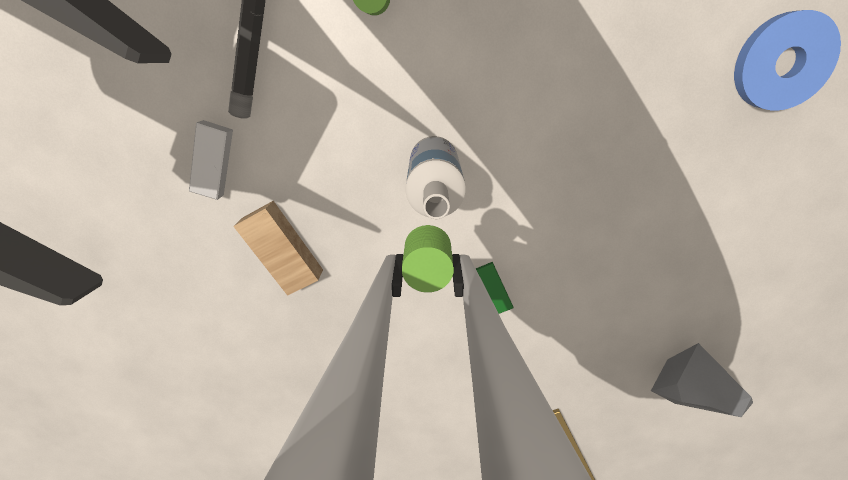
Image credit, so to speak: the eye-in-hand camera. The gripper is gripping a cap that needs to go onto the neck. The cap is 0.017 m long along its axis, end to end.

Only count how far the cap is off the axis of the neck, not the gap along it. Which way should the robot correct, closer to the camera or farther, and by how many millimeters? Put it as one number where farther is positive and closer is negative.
-4 mm

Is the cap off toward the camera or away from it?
away

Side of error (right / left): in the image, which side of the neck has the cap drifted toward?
Left

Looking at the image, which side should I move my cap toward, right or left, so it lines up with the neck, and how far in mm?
Right, 3 mm

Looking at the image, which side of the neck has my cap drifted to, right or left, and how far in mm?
Left, 3 mm
